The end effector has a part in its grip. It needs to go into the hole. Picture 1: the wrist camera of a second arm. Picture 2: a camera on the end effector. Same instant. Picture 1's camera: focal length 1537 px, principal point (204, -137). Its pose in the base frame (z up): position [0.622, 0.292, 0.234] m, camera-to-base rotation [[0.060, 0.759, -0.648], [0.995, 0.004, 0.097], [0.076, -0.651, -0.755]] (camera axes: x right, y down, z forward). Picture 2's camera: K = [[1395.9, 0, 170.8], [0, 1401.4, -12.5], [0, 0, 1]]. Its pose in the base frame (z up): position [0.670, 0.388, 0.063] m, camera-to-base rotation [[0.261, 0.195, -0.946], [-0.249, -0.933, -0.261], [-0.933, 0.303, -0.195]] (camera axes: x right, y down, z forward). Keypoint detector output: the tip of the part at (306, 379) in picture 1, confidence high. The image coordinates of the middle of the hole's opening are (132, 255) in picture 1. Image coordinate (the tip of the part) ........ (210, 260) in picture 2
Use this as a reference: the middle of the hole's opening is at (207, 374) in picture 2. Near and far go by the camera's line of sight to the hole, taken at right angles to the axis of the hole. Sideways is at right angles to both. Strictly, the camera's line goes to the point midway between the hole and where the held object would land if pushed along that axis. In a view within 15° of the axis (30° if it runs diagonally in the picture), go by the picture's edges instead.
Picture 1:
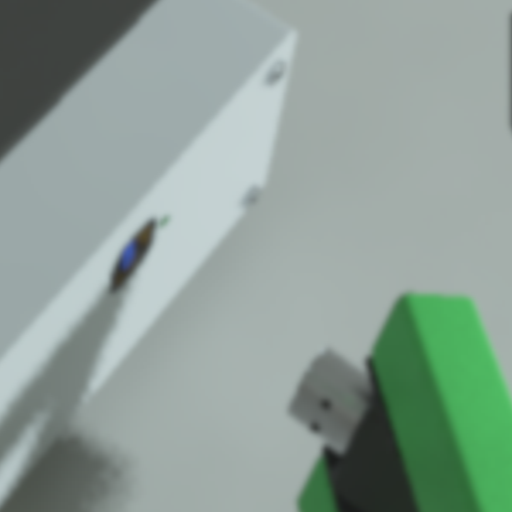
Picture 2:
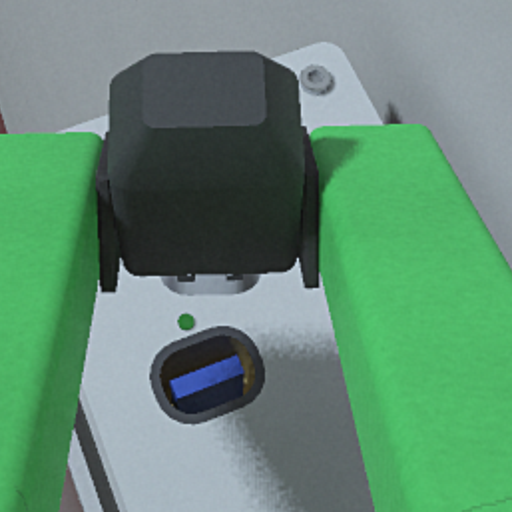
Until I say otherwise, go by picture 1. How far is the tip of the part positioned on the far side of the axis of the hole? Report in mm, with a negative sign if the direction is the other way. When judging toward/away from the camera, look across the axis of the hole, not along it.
0.9
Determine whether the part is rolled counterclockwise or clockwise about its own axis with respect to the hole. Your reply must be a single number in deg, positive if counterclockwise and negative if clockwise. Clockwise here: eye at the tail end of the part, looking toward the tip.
-21
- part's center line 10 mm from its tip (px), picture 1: (371, 426)
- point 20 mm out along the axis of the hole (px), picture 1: (251, 343)
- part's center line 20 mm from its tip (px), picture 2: (206, 164)
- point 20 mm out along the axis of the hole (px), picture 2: (207, 304)
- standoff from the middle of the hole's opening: 28.3 mm
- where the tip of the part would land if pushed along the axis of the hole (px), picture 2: (209, 365)
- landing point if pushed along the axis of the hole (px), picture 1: (136, 253)
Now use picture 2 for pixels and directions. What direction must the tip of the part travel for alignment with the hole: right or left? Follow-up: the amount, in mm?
0.3 mm left
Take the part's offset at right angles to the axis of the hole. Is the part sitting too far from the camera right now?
Yes
